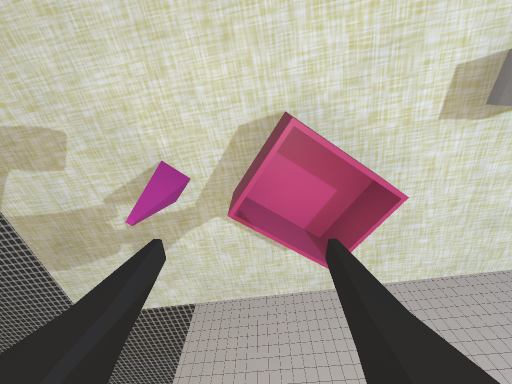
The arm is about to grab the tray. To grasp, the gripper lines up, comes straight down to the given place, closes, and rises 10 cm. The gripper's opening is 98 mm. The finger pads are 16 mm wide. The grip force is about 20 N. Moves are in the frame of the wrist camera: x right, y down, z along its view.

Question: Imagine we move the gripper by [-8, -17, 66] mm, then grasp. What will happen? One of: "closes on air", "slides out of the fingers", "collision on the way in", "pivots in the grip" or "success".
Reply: success

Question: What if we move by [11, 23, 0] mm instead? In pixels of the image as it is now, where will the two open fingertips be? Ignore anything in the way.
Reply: [182, 286] and [346, 286]
